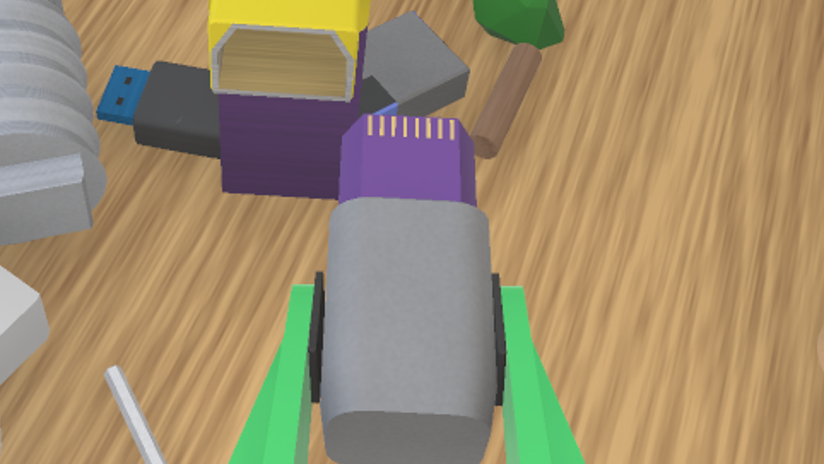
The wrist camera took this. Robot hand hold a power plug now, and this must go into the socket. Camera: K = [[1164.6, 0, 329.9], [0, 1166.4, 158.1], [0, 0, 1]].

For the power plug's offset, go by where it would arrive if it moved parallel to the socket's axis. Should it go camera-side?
Yes.

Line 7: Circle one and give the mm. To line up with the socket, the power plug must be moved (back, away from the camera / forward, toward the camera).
Forward, toward the camera, 1 mm

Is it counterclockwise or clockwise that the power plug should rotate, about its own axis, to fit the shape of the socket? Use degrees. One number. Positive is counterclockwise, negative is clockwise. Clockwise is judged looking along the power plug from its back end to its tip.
-1

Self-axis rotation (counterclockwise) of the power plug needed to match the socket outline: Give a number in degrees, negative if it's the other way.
-1

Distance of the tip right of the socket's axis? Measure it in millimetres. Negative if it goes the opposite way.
19

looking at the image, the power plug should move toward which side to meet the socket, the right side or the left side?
the left side

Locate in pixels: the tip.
(407, 143)

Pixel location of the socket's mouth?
(282, 63)

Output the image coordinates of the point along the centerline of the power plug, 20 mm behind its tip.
(406, 261)

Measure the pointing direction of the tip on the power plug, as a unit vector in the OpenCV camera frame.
[0.04, -0.79, 0.62]

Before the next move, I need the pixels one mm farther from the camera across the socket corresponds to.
4.5

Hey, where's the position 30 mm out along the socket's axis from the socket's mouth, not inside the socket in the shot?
(267, 227)

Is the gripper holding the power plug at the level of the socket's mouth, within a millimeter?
No

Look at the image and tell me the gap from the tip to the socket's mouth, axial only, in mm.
14

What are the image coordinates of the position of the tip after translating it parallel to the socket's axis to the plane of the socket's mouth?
(407, 71)

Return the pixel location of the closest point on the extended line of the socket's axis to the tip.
(275, 134)

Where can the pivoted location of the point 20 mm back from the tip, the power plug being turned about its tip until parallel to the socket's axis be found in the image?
(407, 261)
